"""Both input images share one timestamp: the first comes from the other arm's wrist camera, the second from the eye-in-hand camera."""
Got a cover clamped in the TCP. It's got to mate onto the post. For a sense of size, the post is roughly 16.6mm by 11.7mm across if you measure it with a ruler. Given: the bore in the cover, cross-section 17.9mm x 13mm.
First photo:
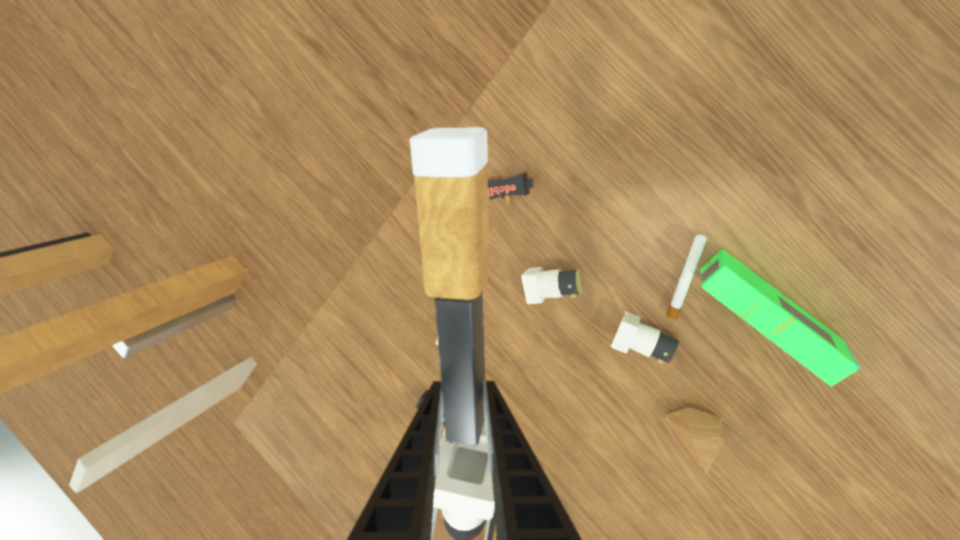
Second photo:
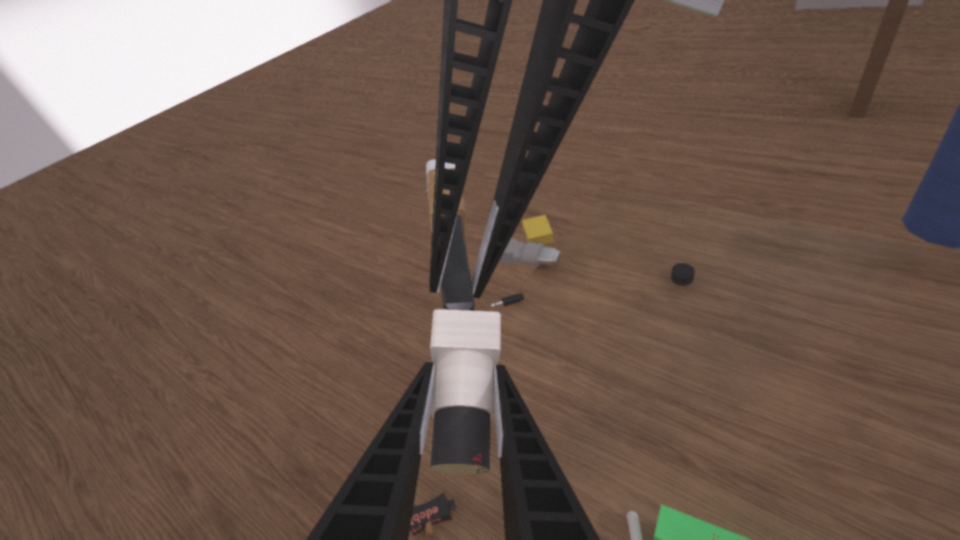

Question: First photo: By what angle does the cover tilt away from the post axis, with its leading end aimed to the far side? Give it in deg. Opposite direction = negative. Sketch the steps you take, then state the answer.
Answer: Leading end at (469, 456)
30 mm back along its center line: (467, 493)
If it were straight, that would be at (472, 515)
The difference has a component of 19.6 px to the far side
At about 2.24 px/mm, that's 19.6 / 2.24 = 8.8 mm
Its rear end leans asin(8.8 / 30) = 17° that way, so its leading end points to the near side
Final answer: -17
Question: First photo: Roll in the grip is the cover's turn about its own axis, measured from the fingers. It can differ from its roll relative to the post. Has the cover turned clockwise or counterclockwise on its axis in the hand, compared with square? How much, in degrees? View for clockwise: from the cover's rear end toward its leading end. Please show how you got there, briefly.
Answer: Across its leading end, its midline runs from (438, 449) to (501, 463)
Square in the fingers, that would run from (438, 449) to (501, 463)
So it's rolled about 0°
Final answer: 0°
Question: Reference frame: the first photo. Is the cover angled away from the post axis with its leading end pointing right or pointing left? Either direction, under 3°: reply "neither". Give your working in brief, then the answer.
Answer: Leading end at (469, 456)
30 mm back along its center line: (467, 493)
If it were straight, that would be at (472, 515)
The difference has a component of 4.8 px left
At about 2.57 px/mm, that's 4.8 / 2.57 = 1.9 mm
Its rear end leans asin(1.9 / 30) = 4° that way, so its leading end points right
Final answer: right
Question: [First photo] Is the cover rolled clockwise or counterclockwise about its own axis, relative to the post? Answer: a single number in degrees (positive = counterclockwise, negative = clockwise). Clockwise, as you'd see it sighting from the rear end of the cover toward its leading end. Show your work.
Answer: Across its leading end, its midline runs from (438, 449) to (501, 463)
Matched to the post, that would run from (438, 449) to (501, 463)
So it's rolled about 0°
Final answer: 0
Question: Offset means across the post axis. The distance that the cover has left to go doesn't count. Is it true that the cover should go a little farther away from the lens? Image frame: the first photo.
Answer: Yes
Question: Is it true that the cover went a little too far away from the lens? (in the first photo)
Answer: No
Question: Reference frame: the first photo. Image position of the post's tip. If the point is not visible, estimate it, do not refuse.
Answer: (467, 430)
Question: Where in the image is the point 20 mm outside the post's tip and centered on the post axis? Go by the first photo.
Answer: (469, 471)
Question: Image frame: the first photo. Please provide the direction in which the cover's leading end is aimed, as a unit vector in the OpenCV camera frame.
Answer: [0.05, -0.76, -0.65]
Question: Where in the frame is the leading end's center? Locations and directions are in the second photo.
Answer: (466, 327)
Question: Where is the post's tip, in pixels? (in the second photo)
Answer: (459, 321)
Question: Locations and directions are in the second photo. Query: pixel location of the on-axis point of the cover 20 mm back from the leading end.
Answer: (464, 380)
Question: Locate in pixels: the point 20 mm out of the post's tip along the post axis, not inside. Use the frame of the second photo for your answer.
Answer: (465, 364)
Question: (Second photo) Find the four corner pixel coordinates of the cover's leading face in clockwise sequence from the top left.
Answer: (433, 308), (501, 311), (495, 342), (436, 340)
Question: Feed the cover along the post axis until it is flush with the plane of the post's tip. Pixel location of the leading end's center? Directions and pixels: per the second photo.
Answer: (464, 312)
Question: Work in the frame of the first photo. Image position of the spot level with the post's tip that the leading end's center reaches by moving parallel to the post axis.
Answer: (468, 441)
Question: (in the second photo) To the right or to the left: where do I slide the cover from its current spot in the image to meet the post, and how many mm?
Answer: To the left, 2.2 mm
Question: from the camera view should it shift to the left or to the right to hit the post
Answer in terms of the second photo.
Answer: to the left
